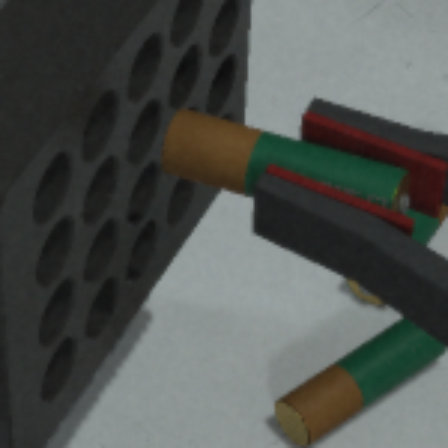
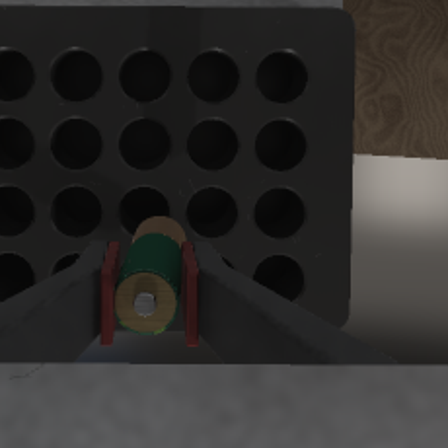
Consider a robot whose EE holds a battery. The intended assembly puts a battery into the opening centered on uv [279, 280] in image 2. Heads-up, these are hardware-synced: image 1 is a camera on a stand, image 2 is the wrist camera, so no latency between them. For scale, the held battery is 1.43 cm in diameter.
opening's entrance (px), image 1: (53, 187)
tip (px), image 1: (173, 140)
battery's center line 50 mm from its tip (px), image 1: (399, 204)
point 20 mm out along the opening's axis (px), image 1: (142, 223)
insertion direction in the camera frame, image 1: [-0.86, -0.33, 0.39]
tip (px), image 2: (160, 241)
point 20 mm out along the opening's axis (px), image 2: (291, 299)
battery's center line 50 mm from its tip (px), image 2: (145, 302)
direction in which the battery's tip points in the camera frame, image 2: [0.07, -0.12, 0.99]
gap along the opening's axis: 9 mm
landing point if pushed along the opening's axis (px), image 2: (159, 234)
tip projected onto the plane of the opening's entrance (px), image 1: (134, 125)
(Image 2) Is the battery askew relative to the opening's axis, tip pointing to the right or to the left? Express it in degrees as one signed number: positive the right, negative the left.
4
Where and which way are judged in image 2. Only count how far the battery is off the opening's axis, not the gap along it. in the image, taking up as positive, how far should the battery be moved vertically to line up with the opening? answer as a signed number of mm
-13 mm
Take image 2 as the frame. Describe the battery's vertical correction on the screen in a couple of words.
Move it down
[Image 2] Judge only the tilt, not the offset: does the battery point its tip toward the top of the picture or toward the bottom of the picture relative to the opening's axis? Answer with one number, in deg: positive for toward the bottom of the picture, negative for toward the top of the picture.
-3
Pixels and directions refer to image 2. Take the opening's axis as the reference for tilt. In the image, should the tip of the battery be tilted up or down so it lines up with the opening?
down
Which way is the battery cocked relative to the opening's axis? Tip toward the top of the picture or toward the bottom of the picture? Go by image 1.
down
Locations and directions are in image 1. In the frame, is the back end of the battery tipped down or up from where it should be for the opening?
up
